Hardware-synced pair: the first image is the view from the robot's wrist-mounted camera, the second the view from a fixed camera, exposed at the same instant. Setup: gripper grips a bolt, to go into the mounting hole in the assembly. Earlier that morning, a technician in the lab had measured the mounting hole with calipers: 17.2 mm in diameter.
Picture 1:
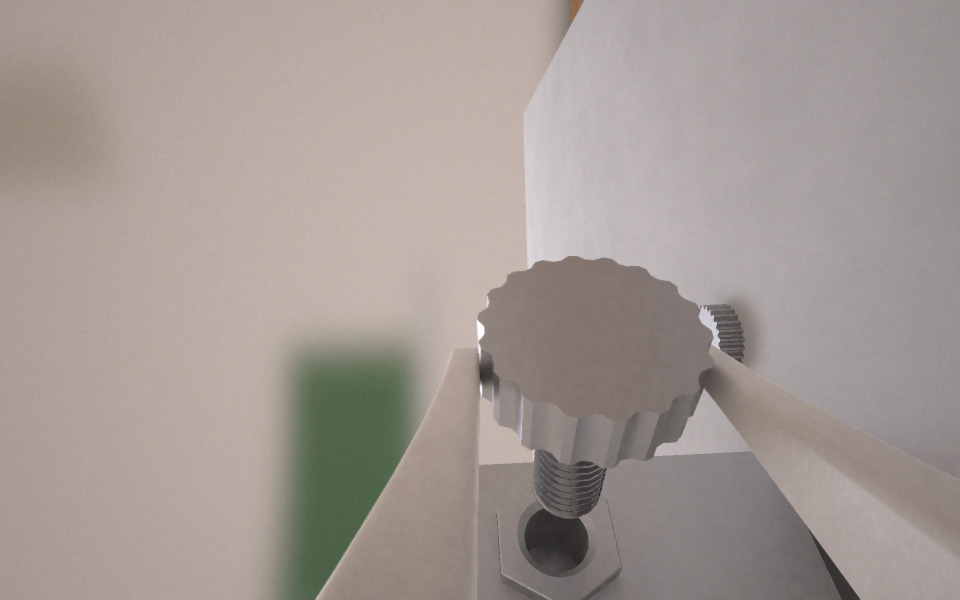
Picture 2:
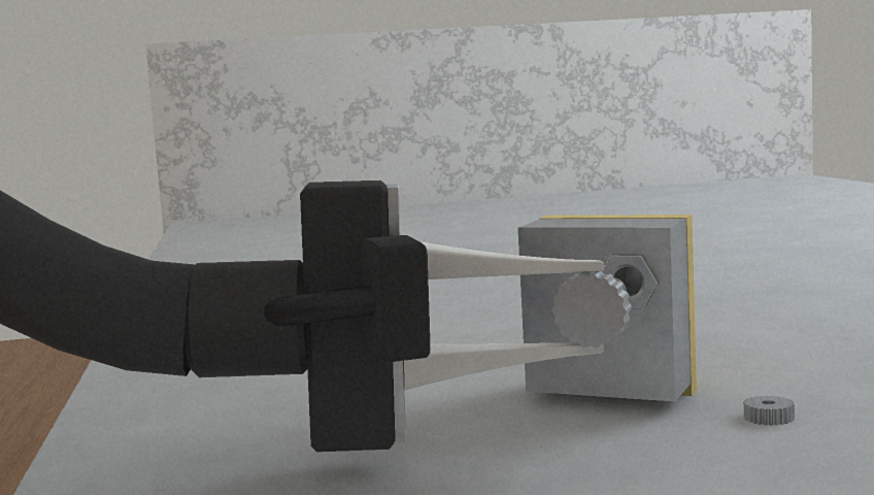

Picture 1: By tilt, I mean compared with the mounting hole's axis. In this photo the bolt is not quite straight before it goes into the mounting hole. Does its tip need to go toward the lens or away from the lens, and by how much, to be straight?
Away from the lens, 3°
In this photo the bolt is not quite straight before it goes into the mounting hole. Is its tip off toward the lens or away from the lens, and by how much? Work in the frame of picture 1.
Toward the lens, 3°
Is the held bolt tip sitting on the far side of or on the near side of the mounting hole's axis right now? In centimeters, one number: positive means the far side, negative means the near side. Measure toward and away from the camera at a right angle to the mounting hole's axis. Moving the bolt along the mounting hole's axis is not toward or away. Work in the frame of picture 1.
0.0
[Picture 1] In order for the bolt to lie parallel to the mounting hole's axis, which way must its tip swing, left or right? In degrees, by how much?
1 degree left
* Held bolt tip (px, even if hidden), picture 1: (565, 487)
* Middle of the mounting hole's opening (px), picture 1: (557, 534)
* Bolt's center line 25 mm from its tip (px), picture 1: (576, 422)
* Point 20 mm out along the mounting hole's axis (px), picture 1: (563, 500)
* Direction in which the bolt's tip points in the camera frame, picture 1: [0.02, 0.75, 0.66]
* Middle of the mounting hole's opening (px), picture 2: (626, 282)
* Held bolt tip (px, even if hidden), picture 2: (612, 291)
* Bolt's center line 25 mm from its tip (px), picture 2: (601, 300)
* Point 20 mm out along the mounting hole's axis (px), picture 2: (616, 289)
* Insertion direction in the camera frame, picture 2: [0.43, -0.16, 0.89]
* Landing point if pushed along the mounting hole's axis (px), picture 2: (626, 282)
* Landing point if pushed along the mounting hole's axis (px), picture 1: (556, 534)
